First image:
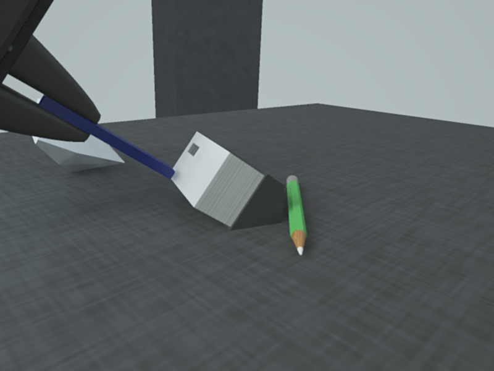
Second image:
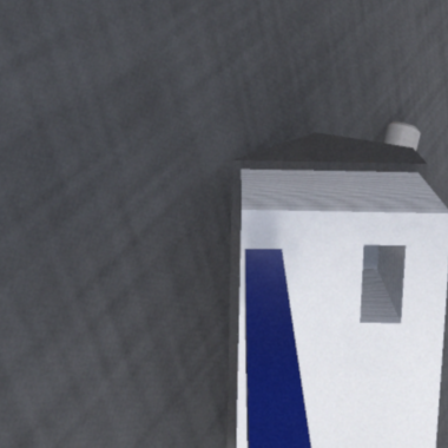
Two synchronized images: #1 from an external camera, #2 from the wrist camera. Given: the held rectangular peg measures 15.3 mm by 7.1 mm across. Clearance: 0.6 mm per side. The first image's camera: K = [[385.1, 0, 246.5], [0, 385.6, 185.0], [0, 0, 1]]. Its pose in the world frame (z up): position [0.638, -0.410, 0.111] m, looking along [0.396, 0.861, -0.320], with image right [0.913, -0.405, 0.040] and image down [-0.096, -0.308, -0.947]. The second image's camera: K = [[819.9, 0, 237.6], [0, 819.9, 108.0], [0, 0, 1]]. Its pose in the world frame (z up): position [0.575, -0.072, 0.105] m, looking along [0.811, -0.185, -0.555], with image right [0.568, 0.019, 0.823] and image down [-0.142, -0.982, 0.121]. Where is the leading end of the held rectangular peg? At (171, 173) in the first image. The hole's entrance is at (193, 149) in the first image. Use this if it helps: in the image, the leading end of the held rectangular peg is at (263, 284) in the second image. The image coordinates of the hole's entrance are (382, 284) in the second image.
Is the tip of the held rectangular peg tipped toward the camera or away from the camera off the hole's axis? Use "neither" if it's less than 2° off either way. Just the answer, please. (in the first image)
neither
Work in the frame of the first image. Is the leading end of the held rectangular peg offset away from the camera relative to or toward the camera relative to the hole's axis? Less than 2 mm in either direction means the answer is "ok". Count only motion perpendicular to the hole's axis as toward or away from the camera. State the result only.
away
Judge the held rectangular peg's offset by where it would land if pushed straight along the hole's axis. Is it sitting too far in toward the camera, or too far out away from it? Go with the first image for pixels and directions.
Too far out away from it
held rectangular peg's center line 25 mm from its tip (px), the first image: (142, 156)
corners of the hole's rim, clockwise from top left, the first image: (193, 142), (199, 147), (193, 156), (187, 151)
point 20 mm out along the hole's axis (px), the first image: (171, 135)
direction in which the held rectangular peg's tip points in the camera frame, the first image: [0.73, 0.46, 0.51]
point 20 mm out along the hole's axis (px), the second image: (402, 329)
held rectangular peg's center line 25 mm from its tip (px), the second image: (267, 344)
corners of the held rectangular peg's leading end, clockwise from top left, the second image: (250, 252), (276, 252), (275, 316), (249, 316)
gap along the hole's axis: 4 mm
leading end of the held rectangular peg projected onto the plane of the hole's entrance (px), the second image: (262, 276)
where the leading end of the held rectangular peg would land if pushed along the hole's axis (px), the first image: (175, 175)
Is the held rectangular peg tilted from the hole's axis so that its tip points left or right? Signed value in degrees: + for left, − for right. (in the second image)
0.0
